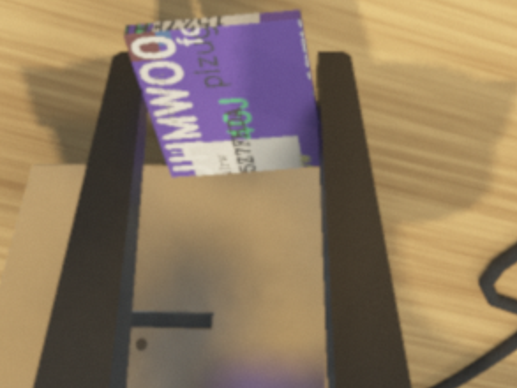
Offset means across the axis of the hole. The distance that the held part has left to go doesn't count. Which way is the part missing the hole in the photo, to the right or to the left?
It's missing it to the right.
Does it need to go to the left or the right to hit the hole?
left
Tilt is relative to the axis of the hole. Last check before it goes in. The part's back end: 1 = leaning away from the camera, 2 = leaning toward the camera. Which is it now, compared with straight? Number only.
1
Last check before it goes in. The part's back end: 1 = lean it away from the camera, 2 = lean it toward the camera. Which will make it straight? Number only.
2
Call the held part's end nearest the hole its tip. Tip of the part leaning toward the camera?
Yes
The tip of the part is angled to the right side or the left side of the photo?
It is angled to the right side.
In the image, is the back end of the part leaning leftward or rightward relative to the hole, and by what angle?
Leftward, 3°
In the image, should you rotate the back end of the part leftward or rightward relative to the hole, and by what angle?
Rightward, 3°
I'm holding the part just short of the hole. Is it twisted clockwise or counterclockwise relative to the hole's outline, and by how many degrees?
Counterclockwise, 2 degrees.
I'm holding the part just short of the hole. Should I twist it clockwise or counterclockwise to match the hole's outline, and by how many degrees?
Clockwise, 2 degrees.
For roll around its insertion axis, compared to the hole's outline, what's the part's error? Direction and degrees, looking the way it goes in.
Counterclockwise 2°
